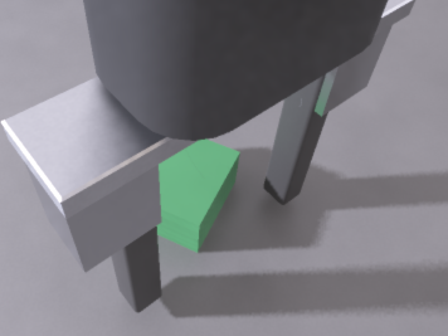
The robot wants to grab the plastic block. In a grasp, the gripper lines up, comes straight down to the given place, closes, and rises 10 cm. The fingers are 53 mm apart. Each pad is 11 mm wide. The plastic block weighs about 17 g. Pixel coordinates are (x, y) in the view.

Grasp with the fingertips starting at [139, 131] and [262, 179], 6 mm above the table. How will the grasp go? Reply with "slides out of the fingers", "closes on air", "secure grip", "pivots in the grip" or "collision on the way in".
secure grip
